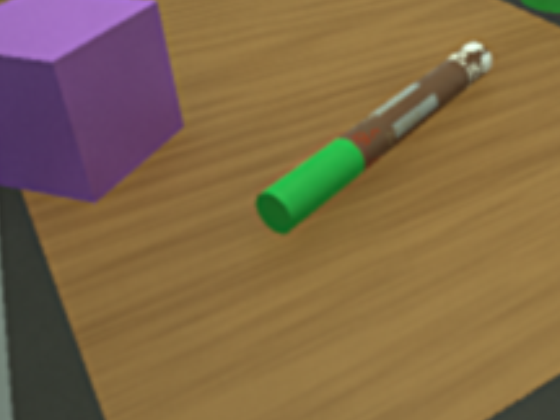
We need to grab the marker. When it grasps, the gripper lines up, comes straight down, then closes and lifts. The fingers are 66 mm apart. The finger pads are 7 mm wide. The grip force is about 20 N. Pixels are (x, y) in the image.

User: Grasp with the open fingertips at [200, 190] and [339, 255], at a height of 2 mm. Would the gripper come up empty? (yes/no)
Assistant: no
